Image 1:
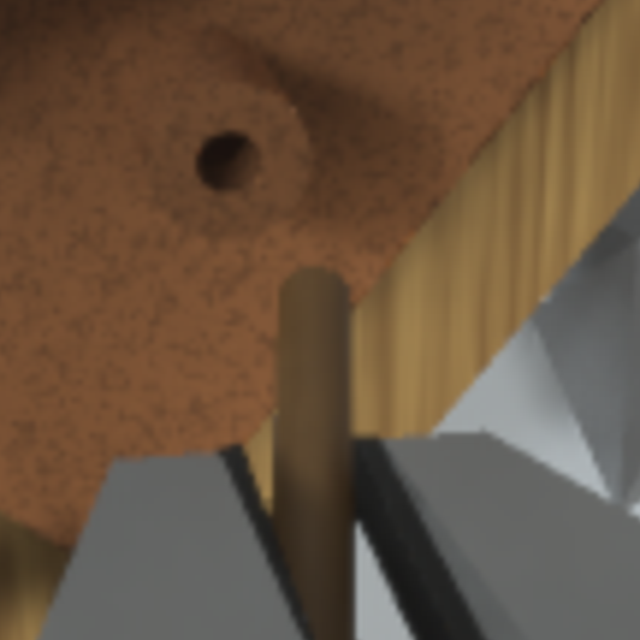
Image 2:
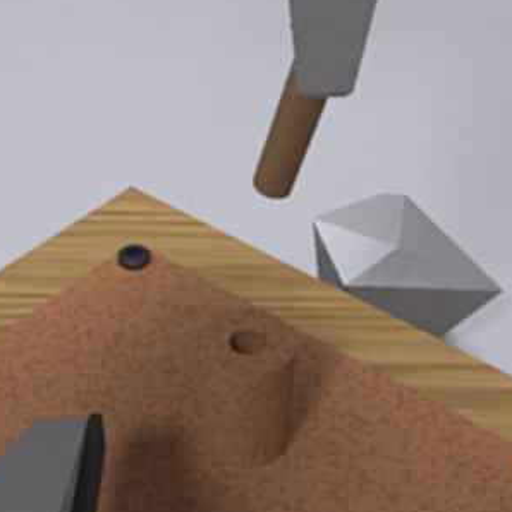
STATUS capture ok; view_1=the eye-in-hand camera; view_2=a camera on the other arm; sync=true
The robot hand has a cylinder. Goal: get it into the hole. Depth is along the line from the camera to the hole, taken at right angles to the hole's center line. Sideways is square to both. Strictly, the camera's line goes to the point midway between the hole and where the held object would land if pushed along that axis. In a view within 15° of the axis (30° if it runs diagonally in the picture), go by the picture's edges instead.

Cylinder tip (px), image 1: (314, 296)
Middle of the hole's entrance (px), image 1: (229, 163)
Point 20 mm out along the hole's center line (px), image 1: (264, 235)
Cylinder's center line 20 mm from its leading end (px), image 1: (313, 455)
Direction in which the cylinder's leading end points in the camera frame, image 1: [0.09, -0.57, 0.81]
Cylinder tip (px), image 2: (272, 184)
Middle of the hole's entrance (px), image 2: (248, 341)
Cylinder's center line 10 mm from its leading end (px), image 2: (292, 130)
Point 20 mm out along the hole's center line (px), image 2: (250, 237)
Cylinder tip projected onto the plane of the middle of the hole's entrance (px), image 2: (266, 328)
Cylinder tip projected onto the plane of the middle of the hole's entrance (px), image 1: (260, 191)

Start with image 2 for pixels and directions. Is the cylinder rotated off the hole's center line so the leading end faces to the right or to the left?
Left

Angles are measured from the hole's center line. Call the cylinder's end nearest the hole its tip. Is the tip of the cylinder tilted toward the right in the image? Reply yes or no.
no

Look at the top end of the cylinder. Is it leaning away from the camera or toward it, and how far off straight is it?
Toward the camera, 10 degrees

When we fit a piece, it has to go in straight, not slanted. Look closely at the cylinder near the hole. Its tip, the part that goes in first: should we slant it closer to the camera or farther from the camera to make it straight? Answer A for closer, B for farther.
A

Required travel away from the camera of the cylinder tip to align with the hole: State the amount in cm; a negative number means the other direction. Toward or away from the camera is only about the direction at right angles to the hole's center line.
-0.3

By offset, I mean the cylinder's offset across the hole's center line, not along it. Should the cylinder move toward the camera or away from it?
toward

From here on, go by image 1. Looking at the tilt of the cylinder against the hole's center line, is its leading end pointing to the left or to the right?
Right

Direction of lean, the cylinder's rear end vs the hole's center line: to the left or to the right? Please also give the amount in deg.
15° left

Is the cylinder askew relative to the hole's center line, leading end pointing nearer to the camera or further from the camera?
Nearer

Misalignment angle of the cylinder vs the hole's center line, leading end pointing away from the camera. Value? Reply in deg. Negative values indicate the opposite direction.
-7
